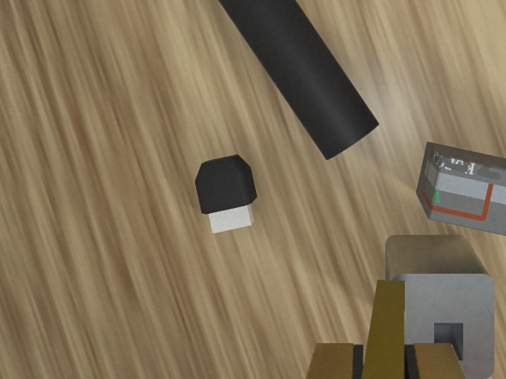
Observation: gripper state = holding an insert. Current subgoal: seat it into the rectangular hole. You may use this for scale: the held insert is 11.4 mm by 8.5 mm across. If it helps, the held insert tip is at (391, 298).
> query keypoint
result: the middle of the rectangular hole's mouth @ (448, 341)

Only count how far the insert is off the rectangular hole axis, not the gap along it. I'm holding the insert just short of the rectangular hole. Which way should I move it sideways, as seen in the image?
Right.
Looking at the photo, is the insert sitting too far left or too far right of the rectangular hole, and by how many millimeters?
Too far left, 14 mm
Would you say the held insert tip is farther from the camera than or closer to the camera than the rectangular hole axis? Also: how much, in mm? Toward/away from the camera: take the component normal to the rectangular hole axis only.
closer, 19 mm
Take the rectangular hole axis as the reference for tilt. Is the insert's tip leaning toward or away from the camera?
It's leaning away from the camera.
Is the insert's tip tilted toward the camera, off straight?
No.
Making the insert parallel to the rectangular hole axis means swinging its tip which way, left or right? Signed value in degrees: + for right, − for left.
-5
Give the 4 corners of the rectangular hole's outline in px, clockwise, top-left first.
(434, 322), (462, 322), (462, 360), (434, 360)
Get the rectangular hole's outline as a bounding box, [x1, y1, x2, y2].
[434, 322, 462, 360]
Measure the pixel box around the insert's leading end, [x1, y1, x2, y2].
[377, 279, 405, 318]
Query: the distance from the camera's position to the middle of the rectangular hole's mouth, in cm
17.6 cm
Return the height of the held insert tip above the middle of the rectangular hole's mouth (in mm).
4 mm
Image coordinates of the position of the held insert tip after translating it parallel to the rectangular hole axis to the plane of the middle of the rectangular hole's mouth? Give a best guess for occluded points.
(390, 292)
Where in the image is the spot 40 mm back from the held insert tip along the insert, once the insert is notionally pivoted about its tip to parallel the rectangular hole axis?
(400, 376)
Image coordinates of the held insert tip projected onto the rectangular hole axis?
(450, 349)
